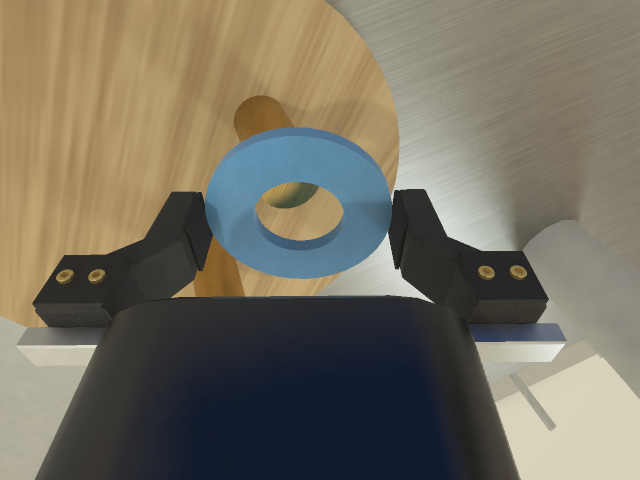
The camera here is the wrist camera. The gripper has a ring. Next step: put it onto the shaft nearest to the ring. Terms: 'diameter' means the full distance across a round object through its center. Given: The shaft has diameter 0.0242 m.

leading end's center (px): (299, 208)
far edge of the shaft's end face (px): (301, 204)
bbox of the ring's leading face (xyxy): [209, 127, 389, 268]
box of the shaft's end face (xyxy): [259, 154, 321, 208]
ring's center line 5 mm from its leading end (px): (299, 218)
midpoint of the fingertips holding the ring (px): (299, 212)
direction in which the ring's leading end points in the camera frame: [0.00, -0.69, 0.73]
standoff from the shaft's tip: 10.7 mm
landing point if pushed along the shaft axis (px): (291, 191)
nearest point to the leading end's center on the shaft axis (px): (299, 200)
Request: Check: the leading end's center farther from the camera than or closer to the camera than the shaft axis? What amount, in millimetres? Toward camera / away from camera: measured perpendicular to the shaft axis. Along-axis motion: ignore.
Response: farther, 3.9 mm
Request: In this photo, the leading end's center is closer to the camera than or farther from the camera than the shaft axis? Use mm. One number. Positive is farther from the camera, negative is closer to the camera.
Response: +3.9
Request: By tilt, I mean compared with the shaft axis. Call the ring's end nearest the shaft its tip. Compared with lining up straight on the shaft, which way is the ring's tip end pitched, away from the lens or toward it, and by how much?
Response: Away from the lens, 7°
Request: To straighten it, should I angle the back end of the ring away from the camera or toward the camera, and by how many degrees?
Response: Away from the camera, 7 degrees
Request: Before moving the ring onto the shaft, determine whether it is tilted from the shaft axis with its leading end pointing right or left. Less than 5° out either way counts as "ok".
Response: right
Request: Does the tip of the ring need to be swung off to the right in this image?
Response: No.
